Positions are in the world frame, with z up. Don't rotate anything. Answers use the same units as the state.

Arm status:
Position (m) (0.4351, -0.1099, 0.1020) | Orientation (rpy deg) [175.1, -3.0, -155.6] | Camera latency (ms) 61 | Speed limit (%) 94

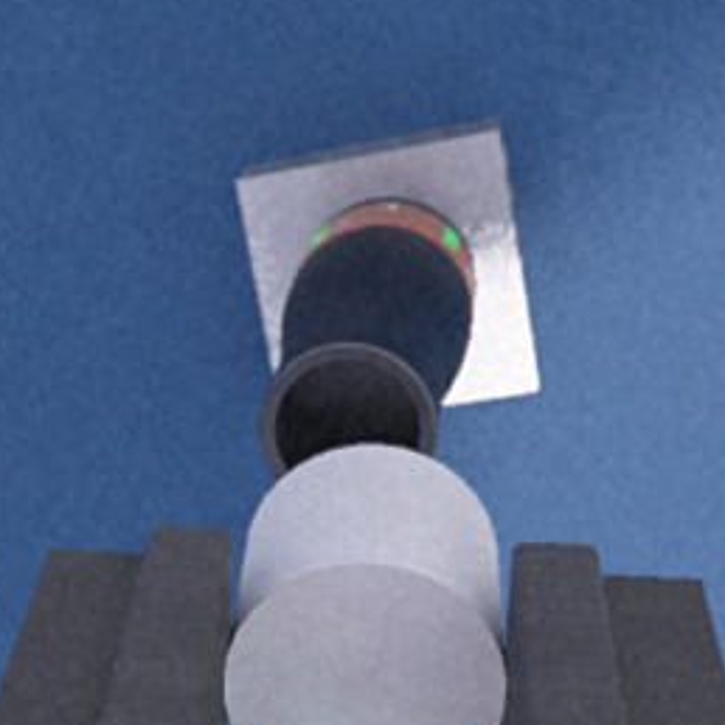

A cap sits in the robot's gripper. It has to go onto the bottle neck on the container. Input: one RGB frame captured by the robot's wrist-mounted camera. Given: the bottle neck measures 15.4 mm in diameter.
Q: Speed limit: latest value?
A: 94%
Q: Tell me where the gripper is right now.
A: (0.4351, -0.1099, 0.1020)
